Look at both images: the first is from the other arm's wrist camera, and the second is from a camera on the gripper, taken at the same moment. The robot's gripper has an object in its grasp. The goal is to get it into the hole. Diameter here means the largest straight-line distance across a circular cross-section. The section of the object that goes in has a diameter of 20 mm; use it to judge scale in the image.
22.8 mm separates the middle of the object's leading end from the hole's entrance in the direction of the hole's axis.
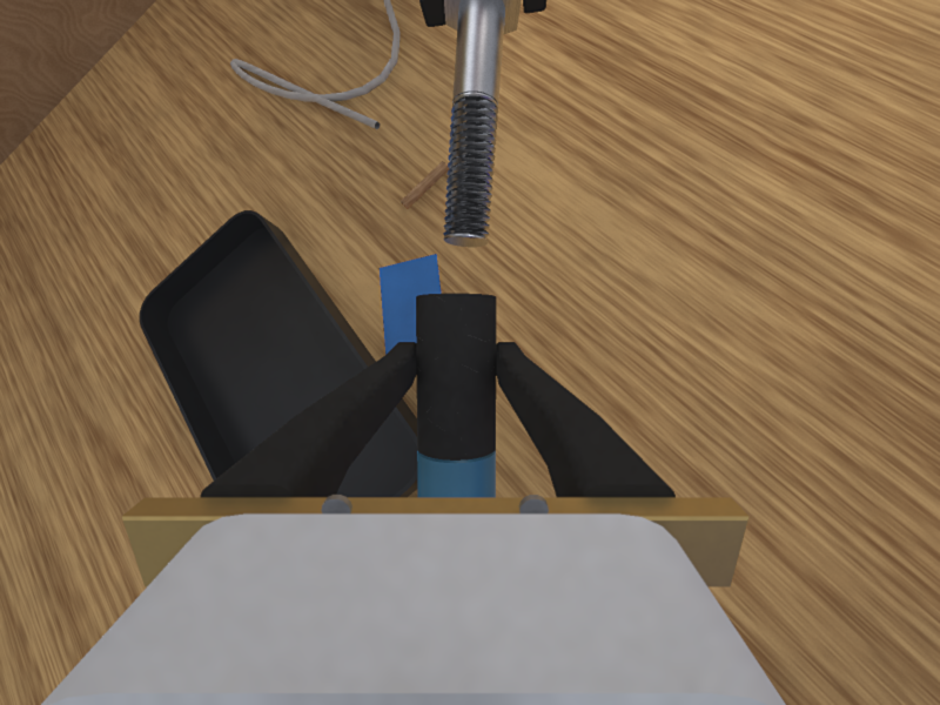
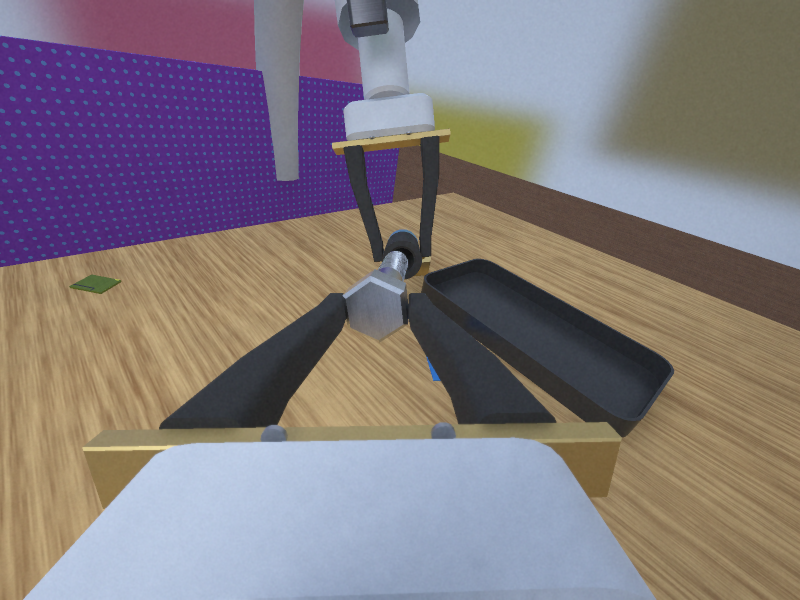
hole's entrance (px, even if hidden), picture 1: (456, 296)
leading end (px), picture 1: (465, 242)
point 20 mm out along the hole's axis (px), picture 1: (456, 250)
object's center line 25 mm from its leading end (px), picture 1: (469, 182)
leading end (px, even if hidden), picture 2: (396, 262)
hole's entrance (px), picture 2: (402, 260)
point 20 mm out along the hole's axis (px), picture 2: (401, 265)
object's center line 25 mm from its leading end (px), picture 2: (392, 269)
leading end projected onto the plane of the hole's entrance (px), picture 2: (396, 257)
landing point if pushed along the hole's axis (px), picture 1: (465, 295)

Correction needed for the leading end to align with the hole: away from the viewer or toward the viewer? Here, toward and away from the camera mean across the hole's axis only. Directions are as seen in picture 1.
away

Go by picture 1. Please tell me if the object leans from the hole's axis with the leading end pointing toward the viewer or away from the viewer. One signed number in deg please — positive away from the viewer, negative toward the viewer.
-1

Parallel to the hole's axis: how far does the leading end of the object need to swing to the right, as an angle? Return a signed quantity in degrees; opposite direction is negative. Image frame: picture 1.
4

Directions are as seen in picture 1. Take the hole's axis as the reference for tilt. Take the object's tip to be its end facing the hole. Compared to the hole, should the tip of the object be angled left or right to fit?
Right.

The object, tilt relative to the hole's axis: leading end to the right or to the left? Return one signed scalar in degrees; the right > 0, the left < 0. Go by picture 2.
4

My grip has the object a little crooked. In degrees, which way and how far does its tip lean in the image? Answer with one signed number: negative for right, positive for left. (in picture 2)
-4°

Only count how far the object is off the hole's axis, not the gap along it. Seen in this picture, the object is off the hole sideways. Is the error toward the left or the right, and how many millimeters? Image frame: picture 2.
Toward the left, 4 mm

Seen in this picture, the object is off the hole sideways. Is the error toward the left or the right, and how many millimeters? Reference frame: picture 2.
Toward the left, 4 mm
